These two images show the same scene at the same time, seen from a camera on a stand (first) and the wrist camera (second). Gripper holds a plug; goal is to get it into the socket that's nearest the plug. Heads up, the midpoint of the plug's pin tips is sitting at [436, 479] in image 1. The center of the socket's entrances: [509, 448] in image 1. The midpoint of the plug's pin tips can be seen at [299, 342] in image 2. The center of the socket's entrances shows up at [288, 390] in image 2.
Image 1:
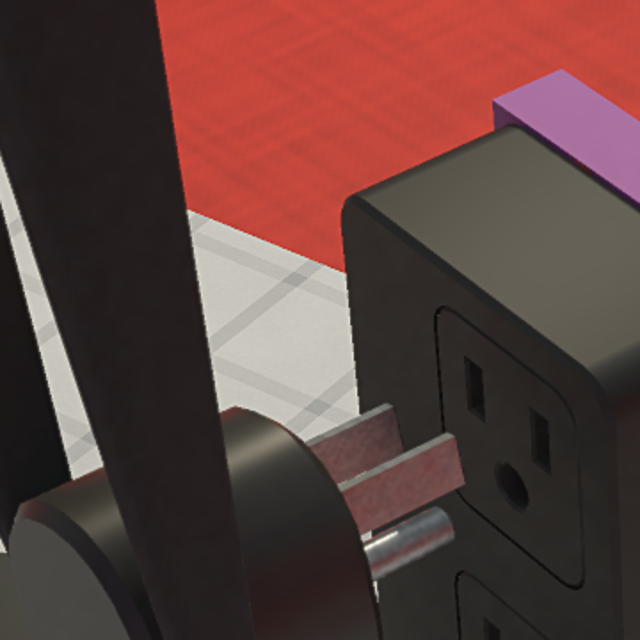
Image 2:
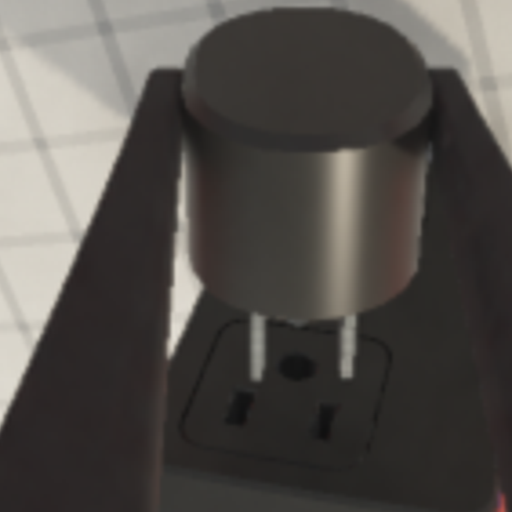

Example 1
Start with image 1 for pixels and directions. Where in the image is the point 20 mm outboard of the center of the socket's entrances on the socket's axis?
[370, 520]
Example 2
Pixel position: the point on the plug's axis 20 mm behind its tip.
[293, 550]
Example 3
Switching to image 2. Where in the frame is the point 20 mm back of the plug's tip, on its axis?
[302, 235]
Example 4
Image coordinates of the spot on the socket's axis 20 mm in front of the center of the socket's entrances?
[291, 288]
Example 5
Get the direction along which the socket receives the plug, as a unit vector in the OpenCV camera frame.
[0.00, 0.90, 0.43]
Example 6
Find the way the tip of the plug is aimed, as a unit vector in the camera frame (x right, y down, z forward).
[0.00, 0.90, 0.44]
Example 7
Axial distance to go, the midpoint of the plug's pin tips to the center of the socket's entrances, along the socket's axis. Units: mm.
9.7 mm
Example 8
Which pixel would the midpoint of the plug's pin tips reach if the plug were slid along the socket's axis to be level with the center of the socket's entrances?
[298, 390]
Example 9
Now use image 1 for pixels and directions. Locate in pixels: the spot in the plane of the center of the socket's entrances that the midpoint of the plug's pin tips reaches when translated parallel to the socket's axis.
[502, 445]
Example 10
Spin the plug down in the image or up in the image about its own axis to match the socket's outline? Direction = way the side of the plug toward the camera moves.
down
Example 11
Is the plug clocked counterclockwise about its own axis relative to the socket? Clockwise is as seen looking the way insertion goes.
yes
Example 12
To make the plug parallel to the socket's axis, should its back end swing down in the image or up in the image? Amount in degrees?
1° down
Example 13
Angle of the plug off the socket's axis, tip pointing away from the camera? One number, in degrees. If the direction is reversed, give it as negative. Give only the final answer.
1
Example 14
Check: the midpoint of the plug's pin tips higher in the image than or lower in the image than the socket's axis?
higher
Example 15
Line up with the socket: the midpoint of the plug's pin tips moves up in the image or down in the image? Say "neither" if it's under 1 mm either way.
neither
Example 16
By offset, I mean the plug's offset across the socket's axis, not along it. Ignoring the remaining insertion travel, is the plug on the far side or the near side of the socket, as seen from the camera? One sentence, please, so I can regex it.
It is on the far side.
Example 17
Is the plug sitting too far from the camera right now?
Yes
